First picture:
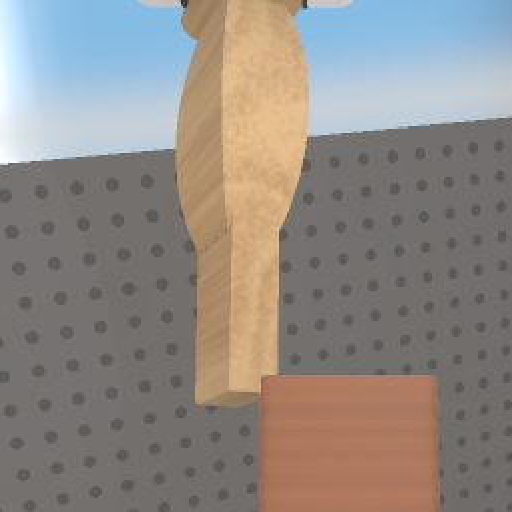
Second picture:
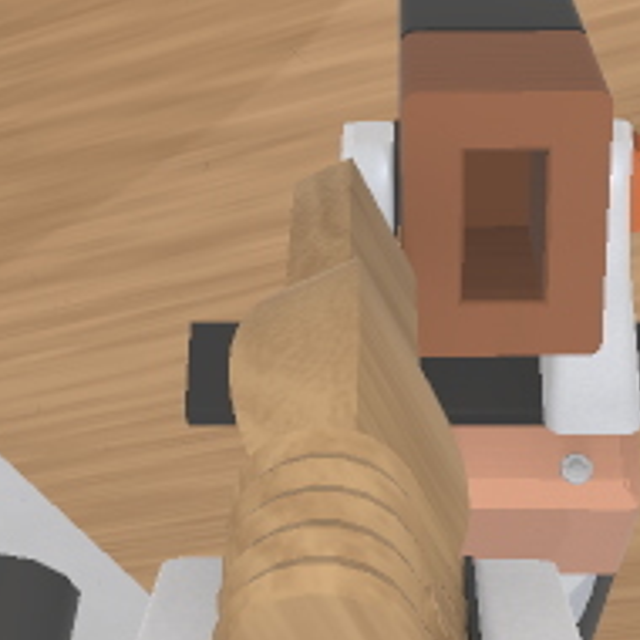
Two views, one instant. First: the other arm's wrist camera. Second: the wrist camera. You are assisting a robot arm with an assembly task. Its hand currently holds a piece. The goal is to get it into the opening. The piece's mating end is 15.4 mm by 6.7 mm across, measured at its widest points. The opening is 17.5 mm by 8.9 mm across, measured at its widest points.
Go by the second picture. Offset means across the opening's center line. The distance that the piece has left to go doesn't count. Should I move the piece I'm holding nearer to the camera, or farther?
I should move it farther.

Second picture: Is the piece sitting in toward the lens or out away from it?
in

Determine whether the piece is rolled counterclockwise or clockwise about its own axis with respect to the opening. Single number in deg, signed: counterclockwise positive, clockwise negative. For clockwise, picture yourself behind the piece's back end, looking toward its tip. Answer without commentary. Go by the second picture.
25

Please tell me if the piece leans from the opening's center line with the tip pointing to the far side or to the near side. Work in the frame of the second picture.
Near side

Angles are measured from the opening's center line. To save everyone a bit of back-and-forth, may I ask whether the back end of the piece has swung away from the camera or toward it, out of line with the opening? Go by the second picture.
Away

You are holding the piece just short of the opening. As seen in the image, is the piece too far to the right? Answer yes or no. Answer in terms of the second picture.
No

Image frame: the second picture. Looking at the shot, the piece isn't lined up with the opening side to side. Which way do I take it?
Right
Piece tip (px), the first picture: (234, 398)
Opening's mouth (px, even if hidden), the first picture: (349, 402)
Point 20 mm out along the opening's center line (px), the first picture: (349, 263)
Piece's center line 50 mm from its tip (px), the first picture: (240, 49)
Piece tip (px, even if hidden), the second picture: (355, 225)
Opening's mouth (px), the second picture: (504, 228)
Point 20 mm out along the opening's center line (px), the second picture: (517, 308)
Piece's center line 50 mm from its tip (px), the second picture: (350, 504)
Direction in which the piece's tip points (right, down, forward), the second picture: [0.04, -0.46, 0.89]
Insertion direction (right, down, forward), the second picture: [0.05, -0.39, 0.92]
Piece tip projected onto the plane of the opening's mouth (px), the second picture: (355, 222)
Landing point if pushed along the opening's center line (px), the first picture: (234, 403)
